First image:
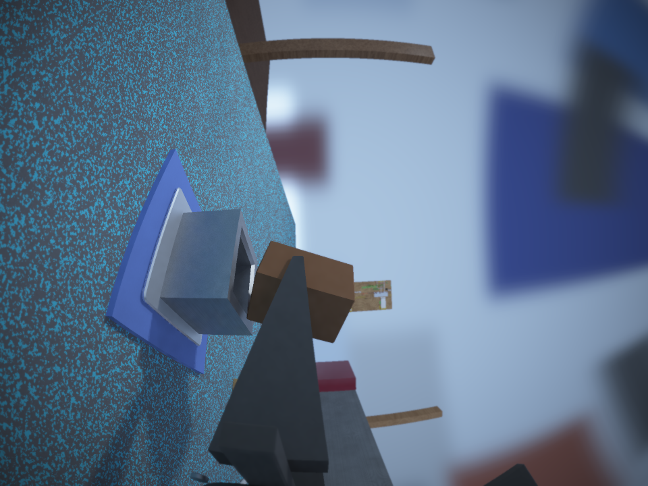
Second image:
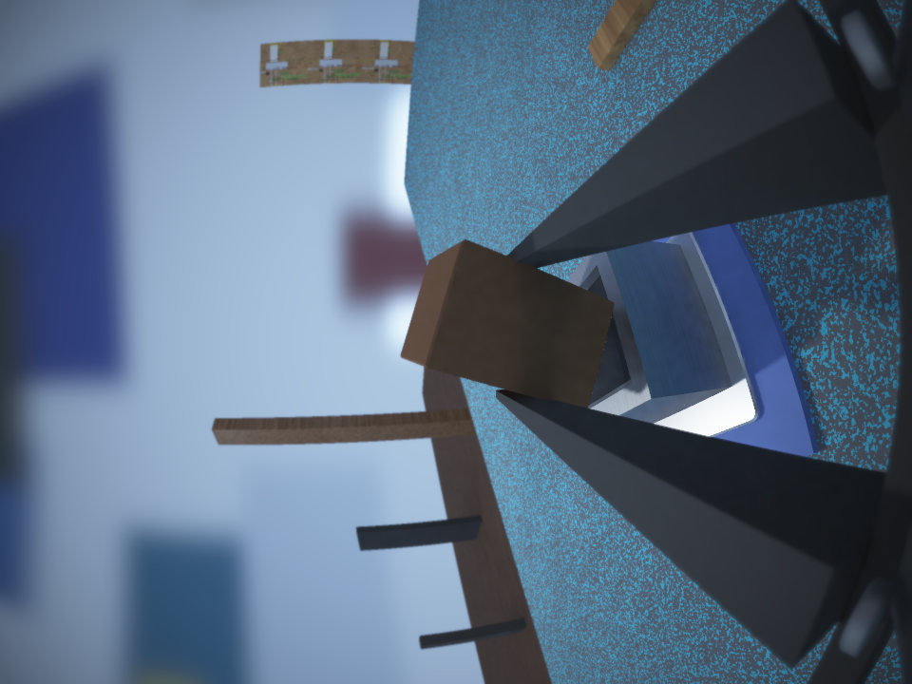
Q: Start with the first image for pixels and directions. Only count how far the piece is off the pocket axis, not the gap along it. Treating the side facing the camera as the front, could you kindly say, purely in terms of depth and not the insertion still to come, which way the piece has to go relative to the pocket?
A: Toward the back
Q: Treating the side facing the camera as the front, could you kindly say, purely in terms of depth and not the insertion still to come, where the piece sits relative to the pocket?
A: In front of it
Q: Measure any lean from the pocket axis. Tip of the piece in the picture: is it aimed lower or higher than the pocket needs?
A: higher
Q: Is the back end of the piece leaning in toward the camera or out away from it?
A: away
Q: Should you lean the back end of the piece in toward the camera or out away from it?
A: toward
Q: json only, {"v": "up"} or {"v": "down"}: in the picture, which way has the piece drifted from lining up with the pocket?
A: {"v": "down"}
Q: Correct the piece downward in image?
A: No
